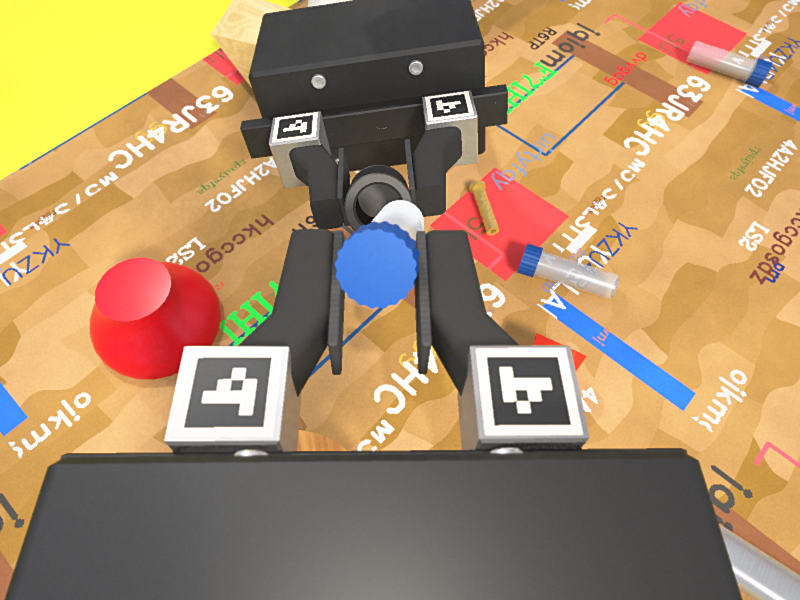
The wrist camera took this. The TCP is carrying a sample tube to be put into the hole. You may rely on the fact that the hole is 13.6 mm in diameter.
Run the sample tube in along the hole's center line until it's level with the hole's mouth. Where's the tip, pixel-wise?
(398, 208)
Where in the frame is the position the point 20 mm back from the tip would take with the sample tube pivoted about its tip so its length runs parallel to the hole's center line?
(404, 240)
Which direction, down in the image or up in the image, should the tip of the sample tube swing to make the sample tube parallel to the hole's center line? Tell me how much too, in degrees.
0°
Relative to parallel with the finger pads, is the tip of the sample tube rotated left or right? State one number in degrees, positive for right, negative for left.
8
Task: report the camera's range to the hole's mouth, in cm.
17.1 cm
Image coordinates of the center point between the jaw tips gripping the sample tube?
(379, 248)
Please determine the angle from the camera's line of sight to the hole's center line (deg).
10
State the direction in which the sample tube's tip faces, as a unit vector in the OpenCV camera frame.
[0.10, -0.31, 0.94]
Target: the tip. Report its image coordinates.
(400, 223)
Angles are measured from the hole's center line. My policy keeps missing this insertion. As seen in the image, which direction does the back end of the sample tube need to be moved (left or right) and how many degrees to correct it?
Right, 8 degrees
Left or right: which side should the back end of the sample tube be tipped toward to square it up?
Right
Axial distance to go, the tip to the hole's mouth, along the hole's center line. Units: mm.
Can't tell exactly from nearly end-on: probably 15 to 33 mm. A side view would help.
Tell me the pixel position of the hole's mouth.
(378, 207)
